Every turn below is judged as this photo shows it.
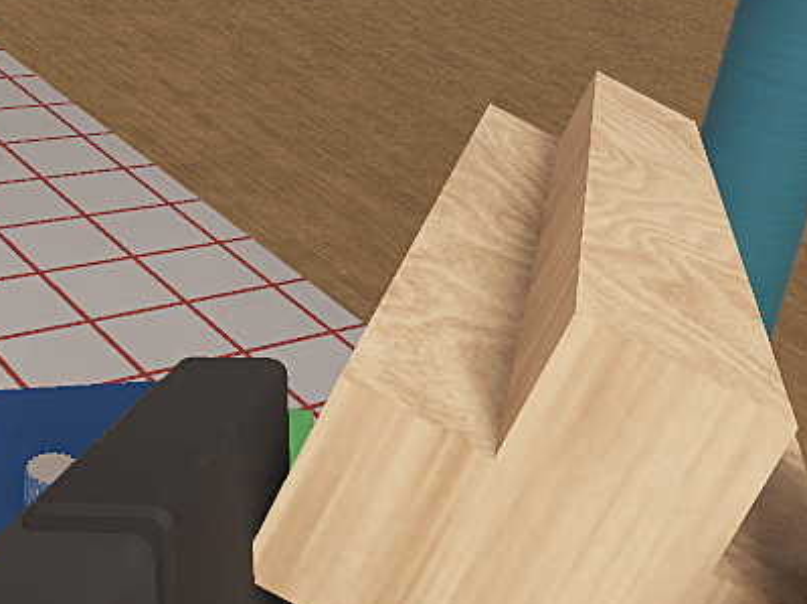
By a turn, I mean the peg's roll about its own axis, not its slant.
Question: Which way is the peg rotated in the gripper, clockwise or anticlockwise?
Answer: clockwise

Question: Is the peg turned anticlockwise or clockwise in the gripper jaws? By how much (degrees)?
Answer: 28° clockwise
